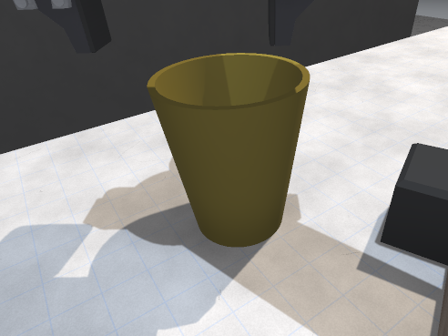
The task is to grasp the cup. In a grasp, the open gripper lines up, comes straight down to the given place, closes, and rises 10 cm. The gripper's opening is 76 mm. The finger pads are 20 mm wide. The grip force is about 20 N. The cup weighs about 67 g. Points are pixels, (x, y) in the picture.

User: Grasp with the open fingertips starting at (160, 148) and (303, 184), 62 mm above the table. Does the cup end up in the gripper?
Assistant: No.
